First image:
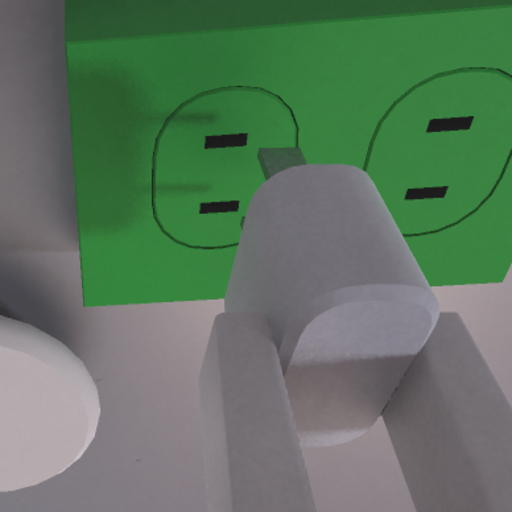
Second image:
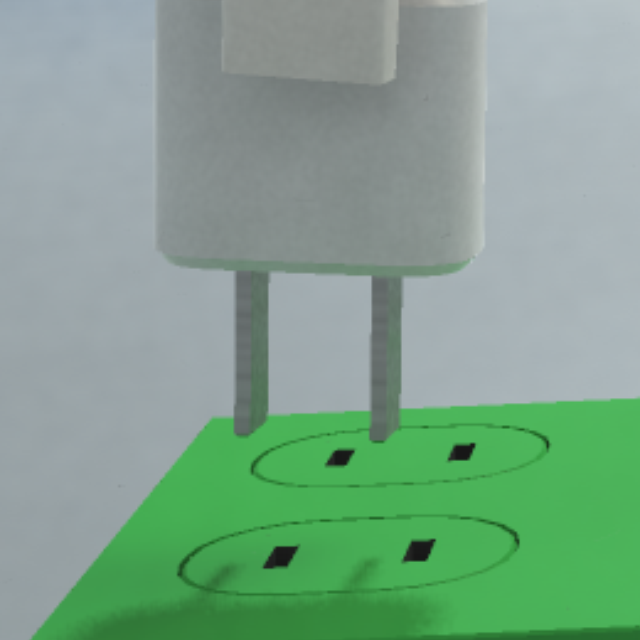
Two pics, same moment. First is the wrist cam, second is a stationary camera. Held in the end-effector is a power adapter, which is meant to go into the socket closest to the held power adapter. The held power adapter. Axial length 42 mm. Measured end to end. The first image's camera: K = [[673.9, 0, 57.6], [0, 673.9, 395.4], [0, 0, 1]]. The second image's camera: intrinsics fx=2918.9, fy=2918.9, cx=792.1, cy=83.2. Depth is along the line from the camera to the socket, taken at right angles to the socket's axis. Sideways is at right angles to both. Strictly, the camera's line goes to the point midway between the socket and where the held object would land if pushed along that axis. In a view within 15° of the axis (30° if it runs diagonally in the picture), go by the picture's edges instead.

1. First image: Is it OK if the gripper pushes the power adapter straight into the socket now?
Not yet. Swing the power adapter's tail end 4° nearer to the camera, pivoting on its leading end. Twist it 5° anticlockwise, as seen from its tail end. Shift the power adapter 6.3 mm to the left and 0.8 mm further from the camera. Then guide it straight in.
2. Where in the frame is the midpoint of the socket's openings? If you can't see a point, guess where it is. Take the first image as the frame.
[222, 175]
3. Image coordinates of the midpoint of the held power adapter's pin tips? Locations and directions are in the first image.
[267, 186]
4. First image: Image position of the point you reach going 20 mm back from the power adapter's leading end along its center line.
[297, 266]
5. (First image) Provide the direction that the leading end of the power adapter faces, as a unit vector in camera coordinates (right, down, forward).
[-0.02, -0.77, 0.63]
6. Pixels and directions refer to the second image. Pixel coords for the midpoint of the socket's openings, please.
[350, 553]
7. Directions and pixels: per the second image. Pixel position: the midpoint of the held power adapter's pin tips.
[317, 433]
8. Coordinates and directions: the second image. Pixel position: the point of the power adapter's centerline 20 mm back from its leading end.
[320, 221]
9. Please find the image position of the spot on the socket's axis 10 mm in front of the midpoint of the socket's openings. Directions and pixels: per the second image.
[343, 447]
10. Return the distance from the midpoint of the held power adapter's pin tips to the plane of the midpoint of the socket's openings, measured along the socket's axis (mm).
10.1
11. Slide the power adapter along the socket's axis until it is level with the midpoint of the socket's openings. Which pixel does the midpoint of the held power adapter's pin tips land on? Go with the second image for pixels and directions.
[324, 539]
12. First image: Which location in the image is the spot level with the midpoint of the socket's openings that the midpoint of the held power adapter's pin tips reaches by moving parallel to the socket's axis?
[256, 156]
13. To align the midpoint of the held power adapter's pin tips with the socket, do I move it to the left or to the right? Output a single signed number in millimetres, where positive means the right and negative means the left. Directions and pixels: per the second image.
+2.2
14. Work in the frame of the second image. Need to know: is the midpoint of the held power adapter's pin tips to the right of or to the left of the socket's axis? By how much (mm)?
2.2 mm left
